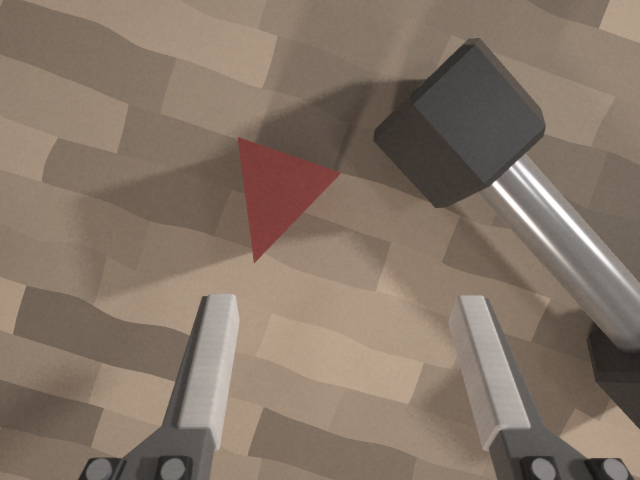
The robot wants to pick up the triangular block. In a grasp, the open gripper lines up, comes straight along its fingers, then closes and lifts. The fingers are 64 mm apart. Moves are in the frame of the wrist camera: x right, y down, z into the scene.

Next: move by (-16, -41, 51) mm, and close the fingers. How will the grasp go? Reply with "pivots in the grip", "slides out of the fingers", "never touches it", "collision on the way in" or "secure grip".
secure grip

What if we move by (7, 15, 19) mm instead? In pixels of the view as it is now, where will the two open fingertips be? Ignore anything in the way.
(267, 344) and (454, 345)

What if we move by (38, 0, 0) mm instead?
(364, 307) and (576, 309)

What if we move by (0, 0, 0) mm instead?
(237, 307) and (451, 308)
